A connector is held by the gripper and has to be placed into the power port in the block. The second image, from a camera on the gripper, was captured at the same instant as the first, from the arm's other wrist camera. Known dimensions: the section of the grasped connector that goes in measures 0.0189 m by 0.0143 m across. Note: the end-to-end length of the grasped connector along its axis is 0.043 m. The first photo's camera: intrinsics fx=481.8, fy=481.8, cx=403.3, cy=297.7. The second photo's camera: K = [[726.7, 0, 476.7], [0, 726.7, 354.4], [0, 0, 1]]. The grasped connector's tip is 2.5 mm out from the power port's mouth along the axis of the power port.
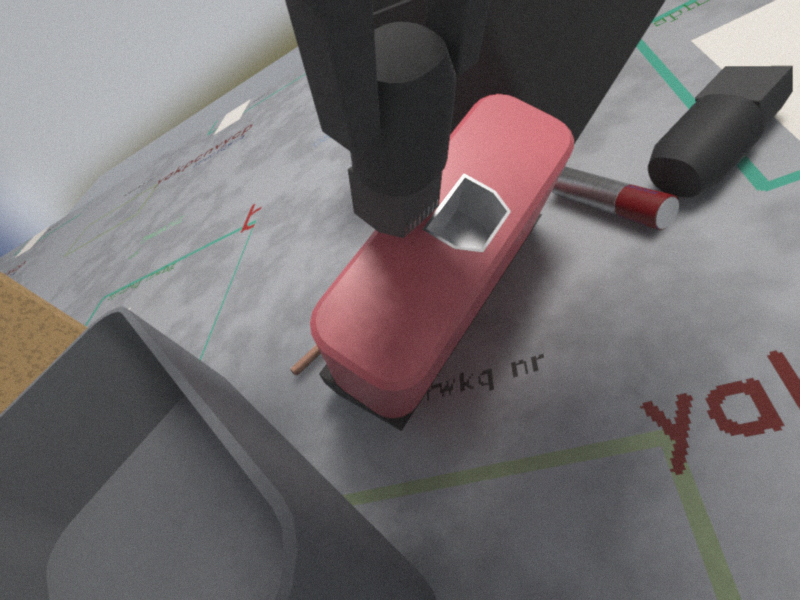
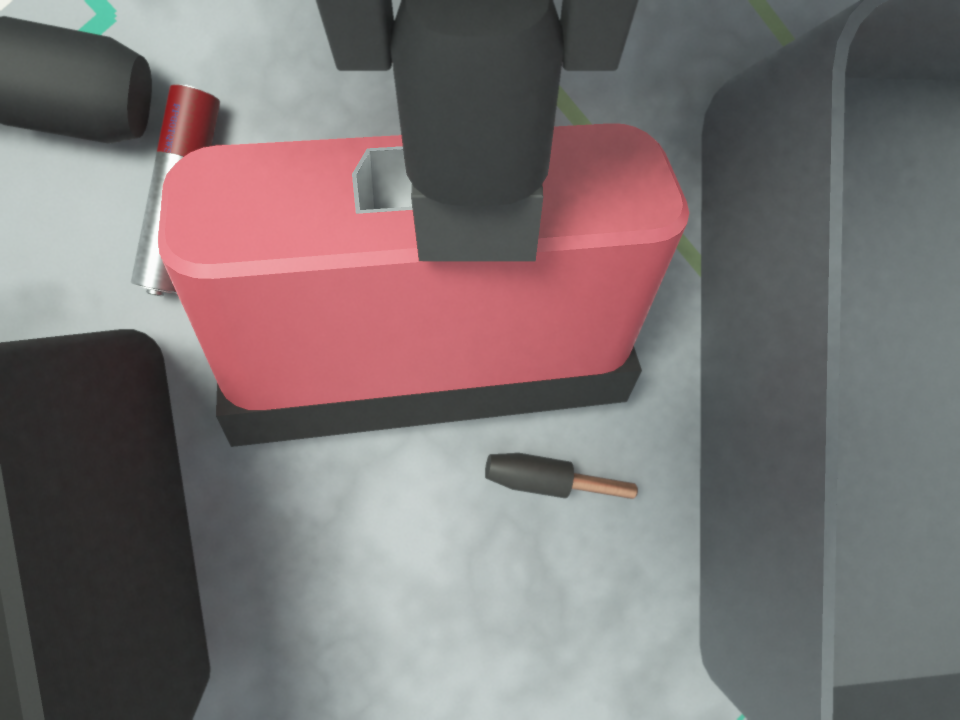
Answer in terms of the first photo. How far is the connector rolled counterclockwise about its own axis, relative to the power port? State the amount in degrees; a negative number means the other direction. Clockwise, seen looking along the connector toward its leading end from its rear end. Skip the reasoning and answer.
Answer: -9
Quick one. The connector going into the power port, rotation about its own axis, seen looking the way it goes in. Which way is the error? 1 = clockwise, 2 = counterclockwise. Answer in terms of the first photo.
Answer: 1
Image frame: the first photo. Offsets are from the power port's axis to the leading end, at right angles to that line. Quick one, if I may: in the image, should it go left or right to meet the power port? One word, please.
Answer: right
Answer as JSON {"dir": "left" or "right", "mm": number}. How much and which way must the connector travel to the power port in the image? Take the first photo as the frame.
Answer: {"dir": "right", "mm": 17.9}
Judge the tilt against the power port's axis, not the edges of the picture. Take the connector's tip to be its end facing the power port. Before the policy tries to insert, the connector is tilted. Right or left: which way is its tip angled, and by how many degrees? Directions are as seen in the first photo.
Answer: Right, 2 degrees
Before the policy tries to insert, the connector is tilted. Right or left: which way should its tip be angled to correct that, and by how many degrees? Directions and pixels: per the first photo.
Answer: Left, 2 degrees
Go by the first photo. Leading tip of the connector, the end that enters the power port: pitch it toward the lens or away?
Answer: Away
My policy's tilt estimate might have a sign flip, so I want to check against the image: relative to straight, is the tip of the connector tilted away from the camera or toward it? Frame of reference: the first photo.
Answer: The tip is tilted toward the camera.
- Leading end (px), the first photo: (400, 207)
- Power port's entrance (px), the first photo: (470, 216)
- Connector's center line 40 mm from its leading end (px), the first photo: (399, 65)
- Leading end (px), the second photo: (477, 226)
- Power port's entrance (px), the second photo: (411, 176)
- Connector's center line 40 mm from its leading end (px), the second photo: (477, 14)
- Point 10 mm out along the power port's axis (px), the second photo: (410, 131)
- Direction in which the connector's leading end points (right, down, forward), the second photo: [0.00, 0.47, 0.88]
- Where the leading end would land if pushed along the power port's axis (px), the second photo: (476, 237)
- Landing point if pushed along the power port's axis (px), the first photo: (400, 212)
